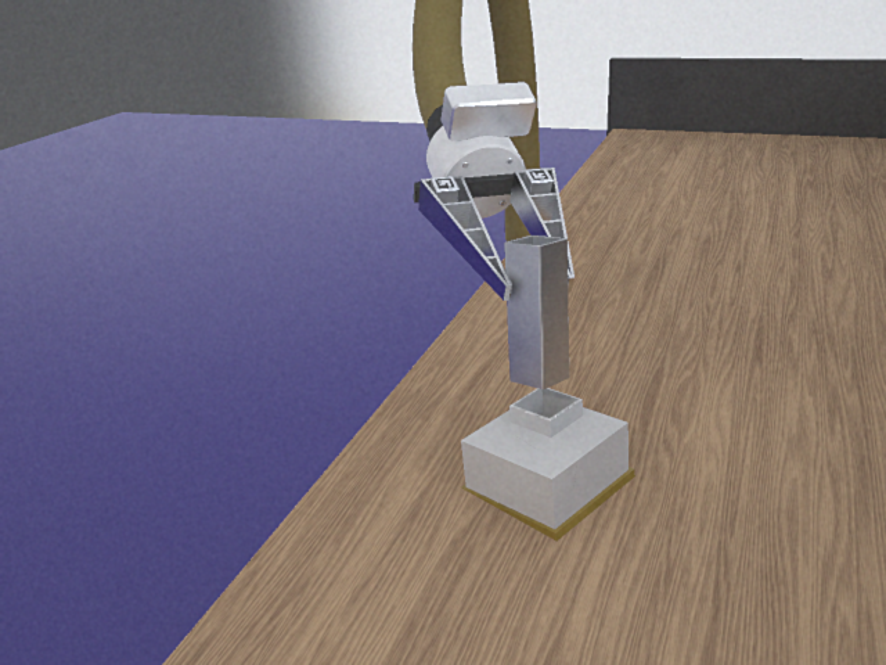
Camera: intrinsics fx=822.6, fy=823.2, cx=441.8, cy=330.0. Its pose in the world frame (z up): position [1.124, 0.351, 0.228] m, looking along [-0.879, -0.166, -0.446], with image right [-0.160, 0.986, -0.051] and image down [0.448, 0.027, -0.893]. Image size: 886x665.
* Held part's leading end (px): [539, 379]
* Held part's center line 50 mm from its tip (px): [537, 307]
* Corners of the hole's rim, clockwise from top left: [513, 405], [542, 387], [578, 399], [549, 418]
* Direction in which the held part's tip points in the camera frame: [0.06, 0.96, 0.28]
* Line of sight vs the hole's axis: 61.0°
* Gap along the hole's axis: 18 mm
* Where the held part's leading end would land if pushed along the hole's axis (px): [541, 402]
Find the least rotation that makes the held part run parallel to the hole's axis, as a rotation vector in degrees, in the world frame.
[1, 8, 1]
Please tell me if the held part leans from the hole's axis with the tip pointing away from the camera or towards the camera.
Towards
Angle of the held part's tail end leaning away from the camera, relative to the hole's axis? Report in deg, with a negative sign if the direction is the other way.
7.7
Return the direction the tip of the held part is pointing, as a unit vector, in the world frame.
[0.18, 0.04, -0.98]
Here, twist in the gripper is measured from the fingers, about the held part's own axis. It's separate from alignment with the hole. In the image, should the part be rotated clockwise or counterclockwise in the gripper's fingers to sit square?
clockwise
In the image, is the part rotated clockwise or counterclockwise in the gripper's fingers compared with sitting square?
counterclockwise
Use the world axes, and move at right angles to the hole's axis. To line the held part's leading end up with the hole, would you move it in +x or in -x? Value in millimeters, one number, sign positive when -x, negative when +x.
1
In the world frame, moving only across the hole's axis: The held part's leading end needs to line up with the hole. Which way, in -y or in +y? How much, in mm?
+y, 3 mm
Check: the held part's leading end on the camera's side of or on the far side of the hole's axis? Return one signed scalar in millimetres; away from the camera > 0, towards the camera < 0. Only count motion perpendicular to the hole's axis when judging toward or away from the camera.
0
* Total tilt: 7.9°
